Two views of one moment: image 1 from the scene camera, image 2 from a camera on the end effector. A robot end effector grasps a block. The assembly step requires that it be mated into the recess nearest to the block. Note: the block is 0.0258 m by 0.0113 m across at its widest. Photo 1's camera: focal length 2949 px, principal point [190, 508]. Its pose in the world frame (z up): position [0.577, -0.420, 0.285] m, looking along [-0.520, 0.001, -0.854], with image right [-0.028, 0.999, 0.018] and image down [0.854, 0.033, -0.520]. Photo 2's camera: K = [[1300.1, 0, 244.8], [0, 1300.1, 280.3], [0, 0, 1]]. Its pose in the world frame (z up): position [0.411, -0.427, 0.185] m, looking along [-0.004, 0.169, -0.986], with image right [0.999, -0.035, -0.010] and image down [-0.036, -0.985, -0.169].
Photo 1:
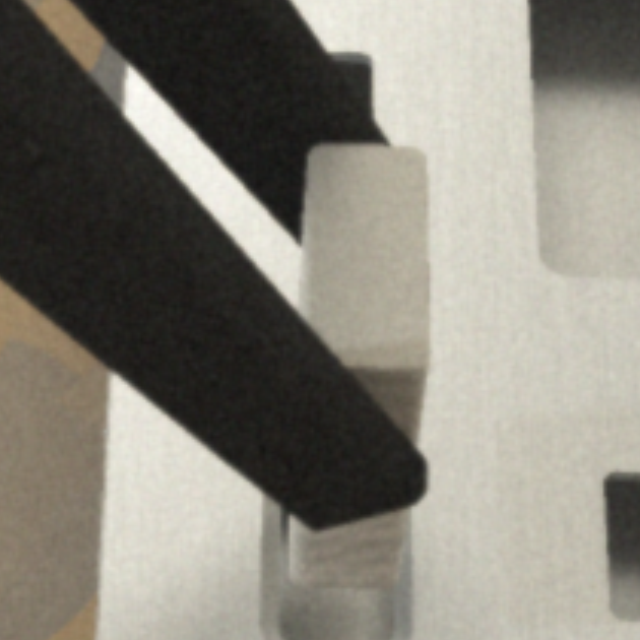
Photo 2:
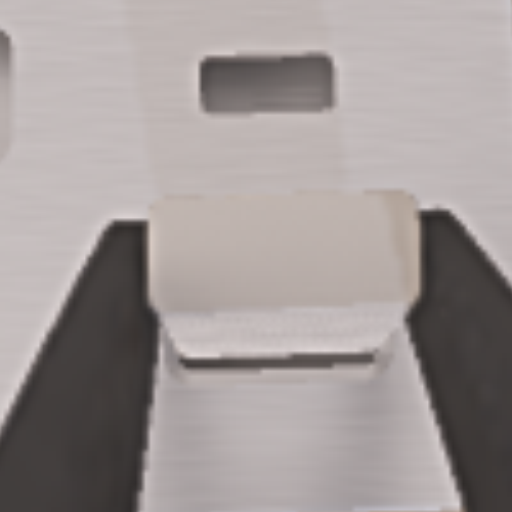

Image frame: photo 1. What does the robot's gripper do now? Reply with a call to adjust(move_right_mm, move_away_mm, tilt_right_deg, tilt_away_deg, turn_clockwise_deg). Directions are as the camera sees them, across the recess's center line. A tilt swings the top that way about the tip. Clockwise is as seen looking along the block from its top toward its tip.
adjust(-0.2, 0.0, 0, 0, 0)

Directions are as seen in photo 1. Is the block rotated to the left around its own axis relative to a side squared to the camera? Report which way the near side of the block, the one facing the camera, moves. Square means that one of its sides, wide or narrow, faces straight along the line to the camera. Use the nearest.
no
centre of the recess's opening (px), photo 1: [336, 535]
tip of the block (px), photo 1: [344, 482]
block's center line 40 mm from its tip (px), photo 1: [367, 253]
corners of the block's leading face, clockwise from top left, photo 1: [291, 378], [397, 381], [399, 591], [288, 588]
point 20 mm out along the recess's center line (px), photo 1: [348, 434]
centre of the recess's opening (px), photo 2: [277, 323]
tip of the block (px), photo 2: [278, 310]
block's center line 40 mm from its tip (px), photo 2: [284, 251]
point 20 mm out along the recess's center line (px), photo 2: [280, 299]
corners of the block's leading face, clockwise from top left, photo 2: [174, 269], [379, 261], [384, 351], [177, 358]
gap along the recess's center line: 11 mm
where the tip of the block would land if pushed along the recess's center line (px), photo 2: [277, 321]
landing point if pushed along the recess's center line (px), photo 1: [338, 535]
